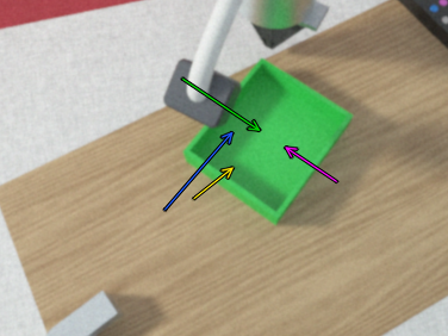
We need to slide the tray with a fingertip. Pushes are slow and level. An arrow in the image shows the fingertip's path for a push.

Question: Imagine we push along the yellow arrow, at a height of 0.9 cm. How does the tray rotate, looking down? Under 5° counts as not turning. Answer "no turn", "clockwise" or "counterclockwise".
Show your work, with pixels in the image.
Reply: The push goes from [193, 198] to [232, 168].
In the image, it goes mostly right.
The center of mass is at [268, 140].
The push's line passes through the center of mass.
Pushing right, through the center of mass, slides it with almost no turn.
Answer: no turn
